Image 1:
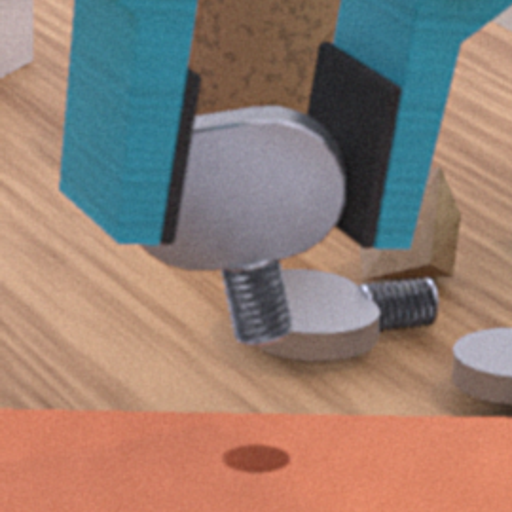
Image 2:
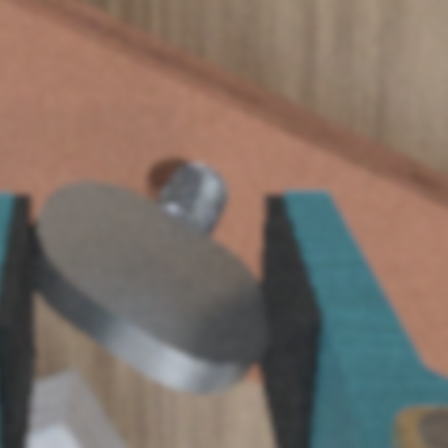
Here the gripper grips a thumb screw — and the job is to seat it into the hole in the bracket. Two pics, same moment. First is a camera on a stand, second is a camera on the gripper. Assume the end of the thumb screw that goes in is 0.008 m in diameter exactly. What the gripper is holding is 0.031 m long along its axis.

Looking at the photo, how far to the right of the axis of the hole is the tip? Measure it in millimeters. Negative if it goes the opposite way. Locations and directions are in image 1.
0.5

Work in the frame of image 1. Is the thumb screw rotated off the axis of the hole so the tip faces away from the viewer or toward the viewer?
Away

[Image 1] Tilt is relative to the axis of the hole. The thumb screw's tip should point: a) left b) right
a

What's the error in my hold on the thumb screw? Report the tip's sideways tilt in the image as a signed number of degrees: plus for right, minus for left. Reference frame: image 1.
12°

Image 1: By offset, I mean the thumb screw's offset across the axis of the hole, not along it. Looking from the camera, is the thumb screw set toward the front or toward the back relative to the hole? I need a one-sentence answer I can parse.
It is set toward the back.

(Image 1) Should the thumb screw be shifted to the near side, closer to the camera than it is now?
Yes
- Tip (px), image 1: (264, 333)
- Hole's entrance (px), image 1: (256, 458)
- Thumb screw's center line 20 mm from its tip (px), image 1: (236, 196)
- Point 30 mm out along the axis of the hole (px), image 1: (263, 242)
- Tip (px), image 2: (200, 189)
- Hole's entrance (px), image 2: (175, 184)
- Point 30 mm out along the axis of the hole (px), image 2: (157, 314)
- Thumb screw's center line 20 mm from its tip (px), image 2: (151, 276)
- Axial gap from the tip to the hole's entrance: 14.2 mm
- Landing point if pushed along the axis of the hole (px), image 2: (204, 139)
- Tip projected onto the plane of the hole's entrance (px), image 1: (261, 431)

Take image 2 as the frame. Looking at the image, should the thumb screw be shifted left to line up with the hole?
Yes

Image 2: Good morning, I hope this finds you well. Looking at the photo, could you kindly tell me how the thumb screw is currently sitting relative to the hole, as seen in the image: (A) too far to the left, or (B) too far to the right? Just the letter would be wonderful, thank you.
B
